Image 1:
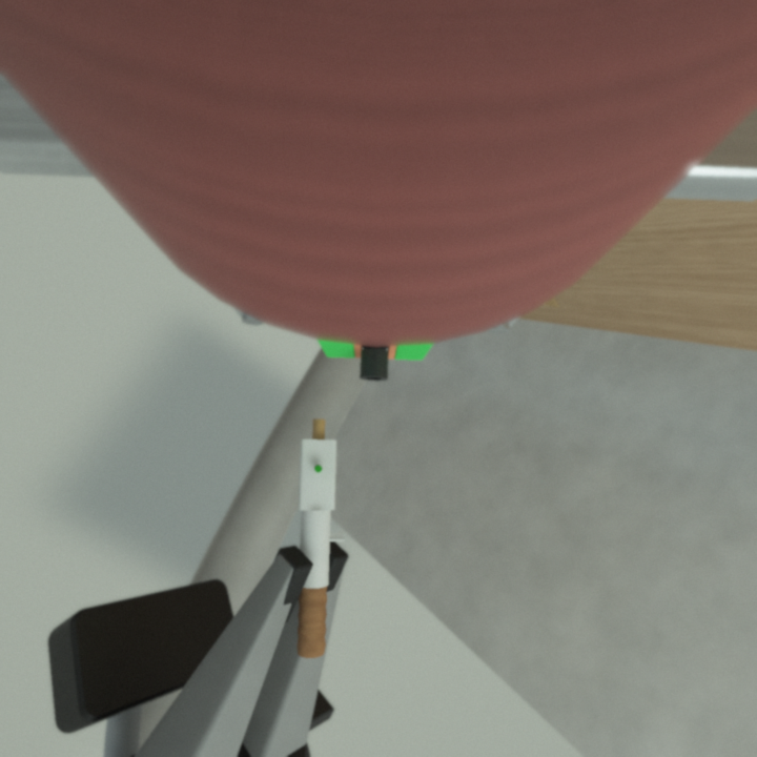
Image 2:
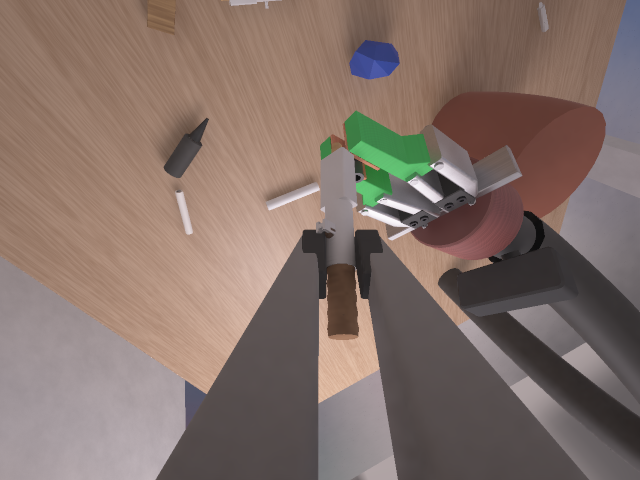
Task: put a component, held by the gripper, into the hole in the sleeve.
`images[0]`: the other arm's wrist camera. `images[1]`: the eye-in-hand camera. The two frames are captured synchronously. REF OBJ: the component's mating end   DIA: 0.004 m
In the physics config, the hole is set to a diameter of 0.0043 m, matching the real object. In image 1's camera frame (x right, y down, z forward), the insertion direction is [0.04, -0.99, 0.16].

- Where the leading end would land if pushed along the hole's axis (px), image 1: [320, 390]
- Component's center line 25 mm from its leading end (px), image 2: [338, 199]
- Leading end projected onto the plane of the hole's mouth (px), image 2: [335, 128]
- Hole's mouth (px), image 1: [373, 378]
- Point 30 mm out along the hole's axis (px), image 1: [369, 491]
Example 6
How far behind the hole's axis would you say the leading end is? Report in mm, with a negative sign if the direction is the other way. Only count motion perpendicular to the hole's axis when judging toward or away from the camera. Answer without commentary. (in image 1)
28.8
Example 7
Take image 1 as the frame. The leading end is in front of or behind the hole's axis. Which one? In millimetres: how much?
28.8 mm behind
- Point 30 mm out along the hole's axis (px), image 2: [362, 231]
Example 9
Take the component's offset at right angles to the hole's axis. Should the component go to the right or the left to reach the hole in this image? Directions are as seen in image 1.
The right
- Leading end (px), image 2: [336, 146]
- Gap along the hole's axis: 9.5 mm
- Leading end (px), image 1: [319, 419]
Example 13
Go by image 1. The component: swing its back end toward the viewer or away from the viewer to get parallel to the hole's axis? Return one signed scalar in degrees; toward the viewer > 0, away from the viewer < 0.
1.2
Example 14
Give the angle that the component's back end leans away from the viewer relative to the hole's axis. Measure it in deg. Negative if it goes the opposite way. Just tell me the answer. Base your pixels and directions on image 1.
1.2
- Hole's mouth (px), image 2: [356, 178]
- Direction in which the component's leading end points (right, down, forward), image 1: [0.02, -0.99, 0.14]
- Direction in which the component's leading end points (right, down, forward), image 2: [0.00, -0.88, 0.47]
